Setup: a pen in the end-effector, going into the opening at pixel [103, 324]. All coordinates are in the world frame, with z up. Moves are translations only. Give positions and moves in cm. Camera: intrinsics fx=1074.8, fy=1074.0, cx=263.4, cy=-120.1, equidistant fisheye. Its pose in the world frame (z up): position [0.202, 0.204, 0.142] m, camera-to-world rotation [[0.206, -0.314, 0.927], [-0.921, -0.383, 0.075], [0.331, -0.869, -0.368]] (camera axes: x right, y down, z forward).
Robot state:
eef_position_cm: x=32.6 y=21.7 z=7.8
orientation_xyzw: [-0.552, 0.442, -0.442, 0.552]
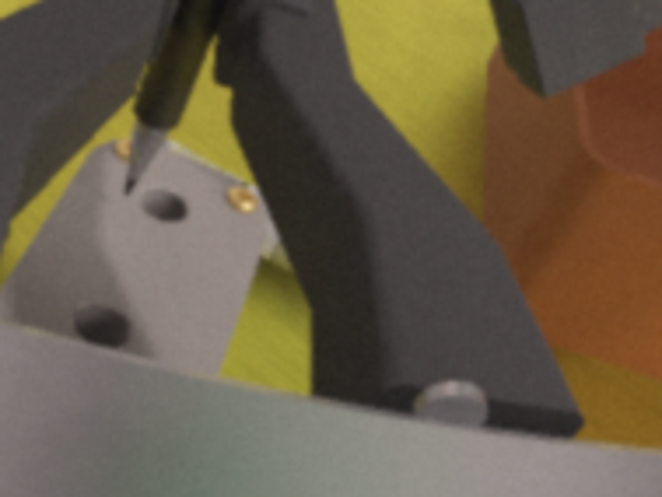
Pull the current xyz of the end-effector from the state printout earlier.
x=32.6 y=21.7 z=7.8
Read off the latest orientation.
[-0.552, 0.442, -0.442, 0.552]
